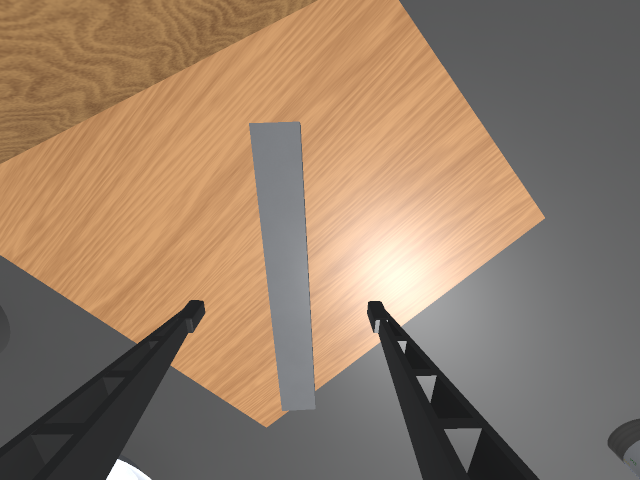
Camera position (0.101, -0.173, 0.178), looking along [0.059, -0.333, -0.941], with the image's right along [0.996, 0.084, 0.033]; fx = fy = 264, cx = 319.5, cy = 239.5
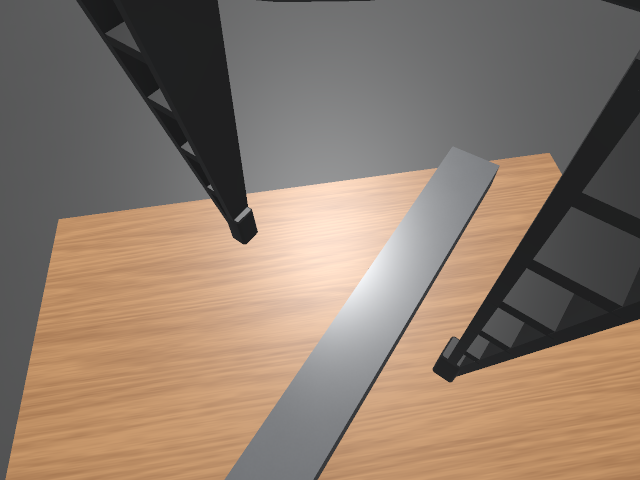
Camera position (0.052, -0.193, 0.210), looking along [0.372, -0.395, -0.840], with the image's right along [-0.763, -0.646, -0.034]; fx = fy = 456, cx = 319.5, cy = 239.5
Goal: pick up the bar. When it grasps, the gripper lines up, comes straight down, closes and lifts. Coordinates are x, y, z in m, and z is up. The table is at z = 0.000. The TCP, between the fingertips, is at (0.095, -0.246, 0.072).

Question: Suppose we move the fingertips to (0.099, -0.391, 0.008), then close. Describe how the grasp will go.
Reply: The fingers miss it, and close on air.

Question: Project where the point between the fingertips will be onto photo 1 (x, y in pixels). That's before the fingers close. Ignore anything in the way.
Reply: (290, 406)

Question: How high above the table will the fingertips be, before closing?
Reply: 0.008 m

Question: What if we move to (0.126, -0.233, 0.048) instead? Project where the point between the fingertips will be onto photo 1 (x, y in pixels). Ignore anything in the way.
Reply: (349, 265)

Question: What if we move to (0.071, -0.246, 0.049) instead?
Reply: (246, 280)
